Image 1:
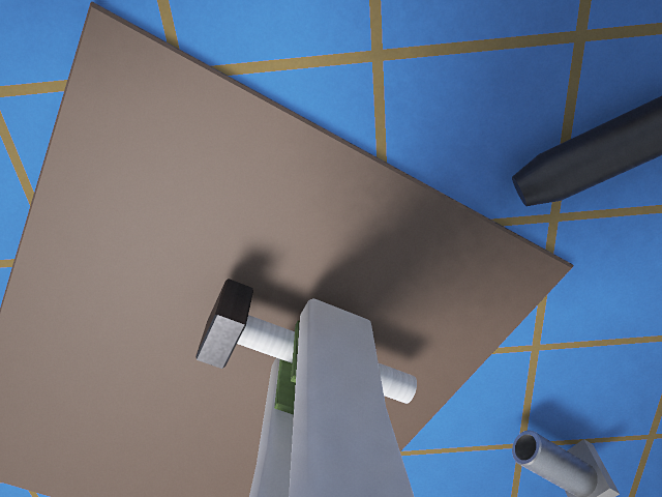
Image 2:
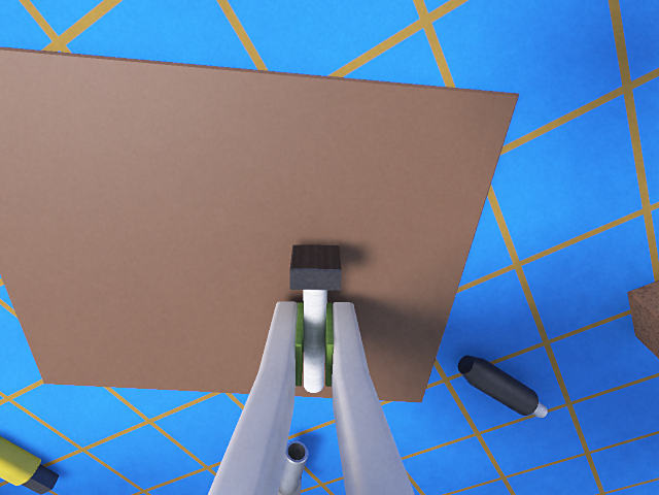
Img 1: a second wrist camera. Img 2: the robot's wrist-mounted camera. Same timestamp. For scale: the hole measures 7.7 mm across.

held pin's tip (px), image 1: (409, 389)
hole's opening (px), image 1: (525, 447)
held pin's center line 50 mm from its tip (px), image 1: (230, 324)
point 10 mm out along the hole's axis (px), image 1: (501, 433)
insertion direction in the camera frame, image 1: [0.80, 0.51, 0.31]
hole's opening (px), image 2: (296, 451)
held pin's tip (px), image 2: (313, 384)
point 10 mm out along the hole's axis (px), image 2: (300, 437)
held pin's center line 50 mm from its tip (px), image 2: (315, 270)
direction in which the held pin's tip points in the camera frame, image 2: [-0.02, 0.87, 0.50]
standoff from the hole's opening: 43.9 mm
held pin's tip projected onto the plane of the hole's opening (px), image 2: (293, 454)
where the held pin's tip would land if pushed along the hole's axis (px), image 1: (523, 454)

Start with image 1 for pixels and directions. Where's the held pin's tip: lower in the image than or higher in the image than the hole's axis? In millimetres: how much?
lower, 2.1 mm

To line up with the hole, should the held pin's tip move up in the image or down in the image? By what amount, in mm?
up, 2.1 mm

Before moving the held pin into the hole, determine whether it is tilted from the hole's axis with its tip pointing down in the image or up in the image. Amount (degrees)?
up, 9°

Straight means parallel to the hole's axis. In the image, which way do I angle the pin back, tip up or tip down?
Tip down

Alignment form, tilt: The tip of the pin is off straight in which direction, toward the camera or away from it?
The tip is off straight by 6° toward the camera.

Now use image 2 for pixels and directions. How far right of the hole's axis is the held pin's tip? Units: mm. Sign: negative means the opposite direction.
-1.0

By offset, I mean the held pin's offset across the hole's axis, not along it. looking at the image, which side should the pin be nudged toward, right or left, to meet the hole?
right
